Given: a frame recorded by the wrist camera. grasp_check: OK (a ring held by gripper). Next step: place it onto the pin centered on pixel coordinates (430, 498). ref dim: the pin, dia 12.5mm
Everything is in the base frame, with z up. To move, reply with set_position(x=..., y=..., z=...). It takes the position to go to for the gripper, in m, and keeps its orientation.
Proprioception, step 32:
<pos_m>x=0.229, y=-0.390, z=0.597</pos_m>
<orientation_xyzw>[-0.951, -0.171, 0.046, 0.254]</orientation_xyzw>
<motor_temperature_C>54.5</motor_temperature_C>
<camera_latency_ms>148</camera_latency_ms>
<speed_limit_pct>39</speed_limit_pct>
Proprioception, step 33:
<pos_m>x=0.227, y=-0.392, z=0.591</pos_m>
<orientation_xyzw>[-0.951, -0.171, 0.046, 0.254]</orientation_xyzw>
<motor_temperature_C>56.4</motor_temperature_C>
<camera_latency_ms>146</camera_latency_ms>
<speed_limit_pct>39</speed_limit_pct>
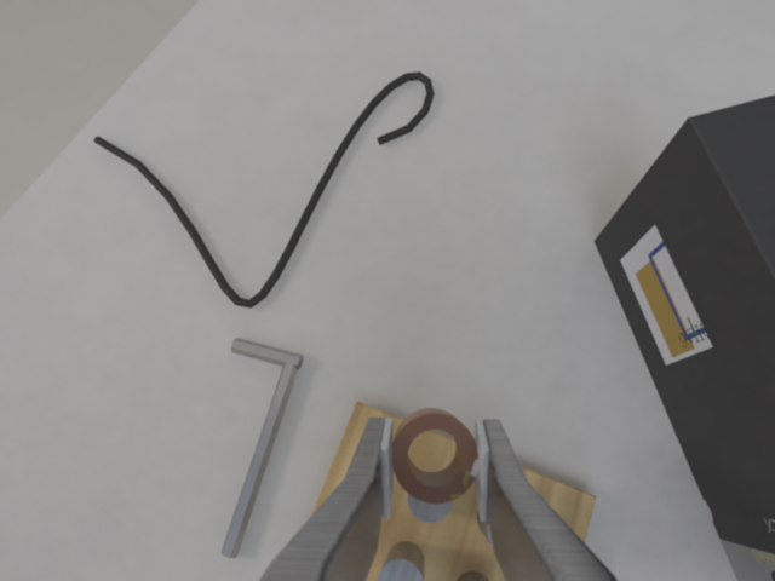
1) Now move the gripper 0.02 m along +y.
set_position(x=0.227, y=-0.372, z=0.591)
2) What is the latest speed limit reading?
39%
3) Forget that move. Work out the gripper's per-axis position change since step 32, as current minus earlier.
x=-0.002, y=-0.002, z=-0.006
